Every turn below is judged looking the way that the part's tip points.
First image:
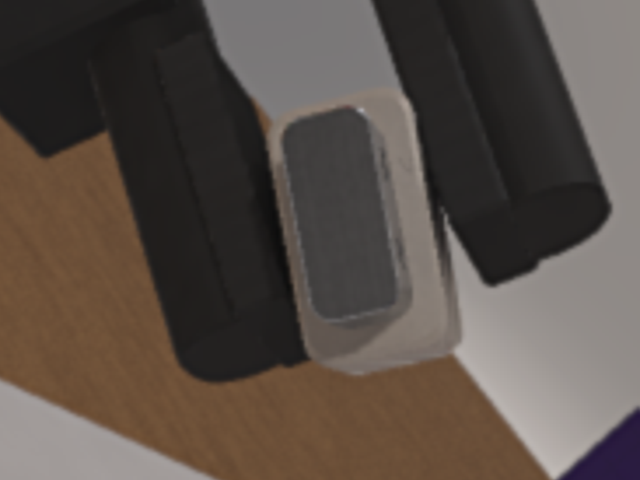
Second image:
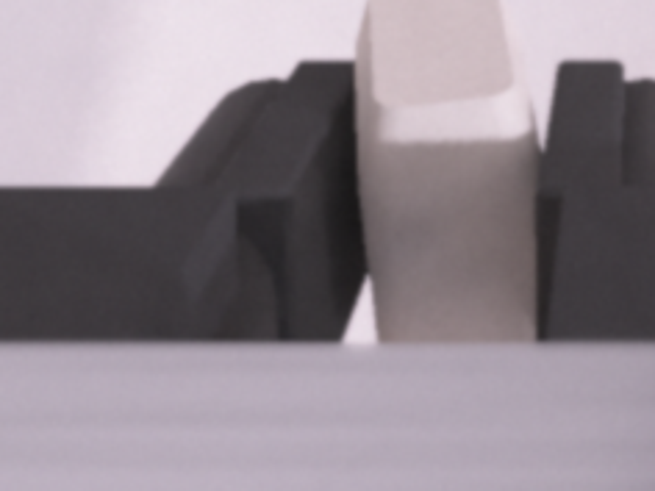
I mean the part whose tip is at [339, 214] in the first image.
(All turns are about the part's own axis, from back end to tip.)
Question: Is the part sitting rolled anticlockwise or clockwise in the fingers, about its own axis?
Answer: Anticlockwise
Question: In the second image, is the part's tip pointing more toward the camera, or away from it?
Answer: Away
